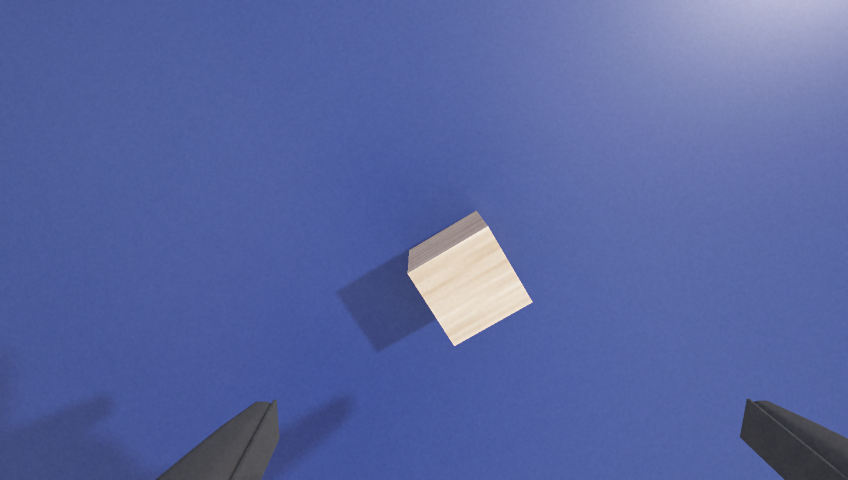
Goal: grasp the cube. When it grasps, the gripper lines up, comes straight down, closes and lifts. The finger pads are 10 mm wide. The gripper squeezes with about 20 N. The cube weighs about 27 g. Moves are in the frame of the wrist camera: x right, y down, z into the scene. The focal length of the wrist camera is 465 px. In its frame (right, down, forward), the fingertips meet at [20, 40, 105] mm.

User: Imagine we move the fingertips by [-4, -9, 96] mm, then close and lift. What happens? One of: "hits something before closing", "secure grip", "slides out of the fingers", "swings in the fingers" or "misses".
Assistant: slides out of the fingers

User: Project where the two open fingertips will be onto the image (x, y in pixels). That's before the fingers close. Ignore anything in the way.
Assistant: [338, 311] and [581, 312]

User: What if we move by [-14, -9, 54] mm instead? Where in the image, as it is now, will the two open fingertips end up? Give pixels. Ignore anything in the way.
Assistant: [287, 331] and [593, 331]

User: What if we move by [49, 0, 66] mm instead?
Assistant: [467, 349] and [750, 349]

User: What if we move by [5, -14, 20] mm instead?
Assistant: [318, 339] and [709, 339]

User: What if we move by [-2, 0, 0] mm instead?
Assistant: [271, 418] and [736, 417]

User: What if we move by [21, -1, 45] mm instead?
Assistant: [388, 362] and [712, 362]

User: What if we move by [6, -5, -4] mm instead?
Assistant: [299, 401] and [782, 400]
